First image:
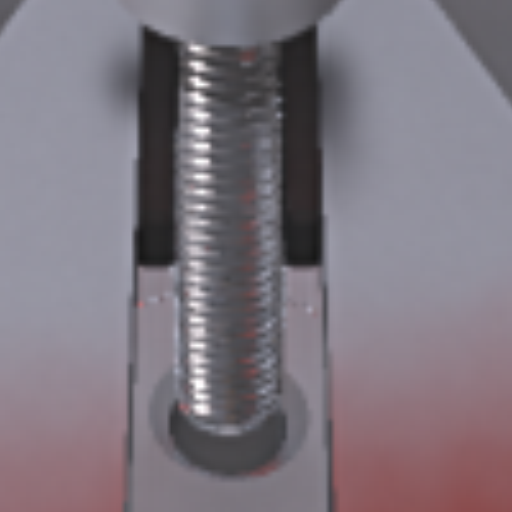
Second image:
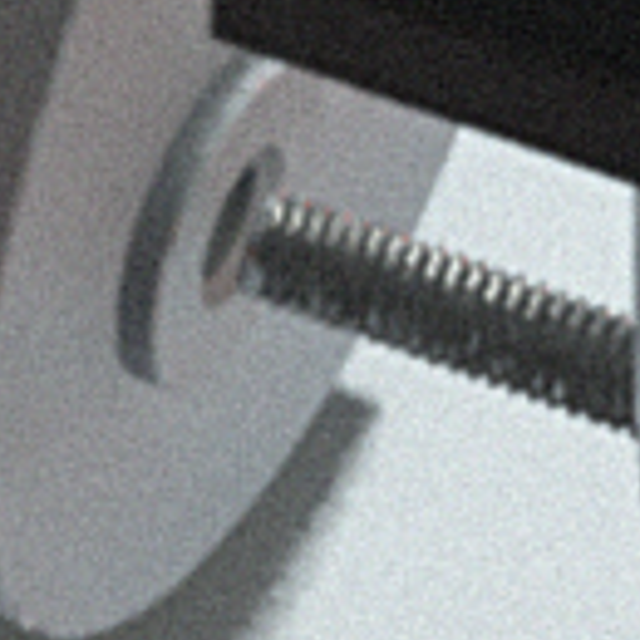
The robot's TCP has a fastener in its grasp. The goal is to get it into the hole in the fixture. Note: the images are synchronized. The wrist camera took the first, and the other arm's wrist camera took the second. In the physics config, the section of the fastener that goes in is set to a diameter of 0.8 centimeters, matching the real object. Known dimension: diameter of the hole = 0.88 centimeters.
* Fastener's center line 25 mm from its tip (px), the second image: [608, 368]
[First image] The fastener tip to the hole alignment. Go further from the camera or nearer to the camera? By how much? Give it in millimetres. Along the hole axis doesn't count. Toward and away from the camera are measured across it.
Nearer, 1 mm
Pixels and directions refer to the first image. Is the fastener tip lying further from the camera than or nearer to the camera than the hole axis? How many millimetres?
Further, 1 mm
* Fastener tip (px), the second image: [261, 242]
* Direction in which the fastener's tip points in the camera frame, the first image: [0.00, 0.70, 0.71]
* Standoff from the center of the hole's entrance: 1 mm
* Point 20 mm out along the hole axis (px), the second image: [510, 338]
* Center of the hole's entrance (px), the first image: [229, 413]
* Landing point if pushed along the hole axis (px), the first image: [228, 405]
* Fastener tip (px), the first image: [229, 393]
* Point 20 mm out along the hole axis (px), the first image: [247, 238]
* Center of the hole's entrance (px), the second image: [243, 227]
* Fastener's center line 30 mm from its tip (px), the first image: [229, 110]
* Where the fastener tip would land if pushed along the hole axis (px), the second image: [243, 234]
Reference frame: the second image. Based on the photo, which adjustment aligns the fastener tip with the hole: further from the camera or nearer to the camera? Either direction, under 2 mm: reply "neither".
neither
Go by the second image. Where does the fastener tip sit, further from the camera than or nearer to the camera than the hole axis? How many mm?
Further, 1 mm
